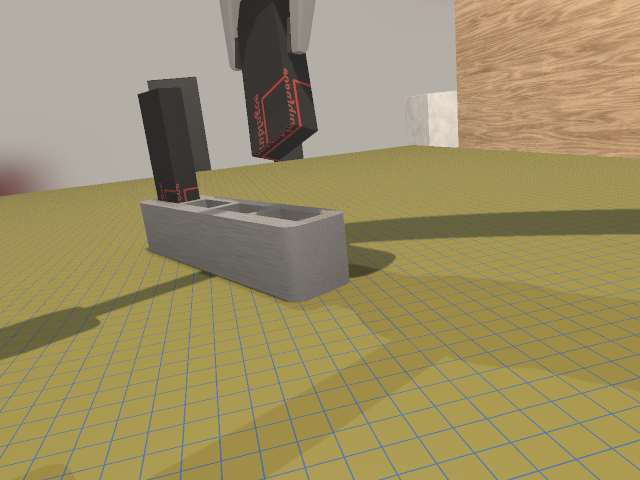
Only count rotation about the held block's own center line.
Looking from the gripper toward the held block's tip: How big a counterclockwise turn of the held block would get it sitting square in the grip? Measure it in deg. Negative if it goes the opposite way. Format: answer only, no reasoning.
+4

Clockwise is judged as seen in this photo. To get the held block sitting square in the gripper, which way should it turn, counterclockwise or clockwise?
Clockwise

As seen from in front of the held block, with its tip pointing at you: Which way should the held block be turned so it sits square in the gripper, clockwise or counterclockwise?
Clockwise
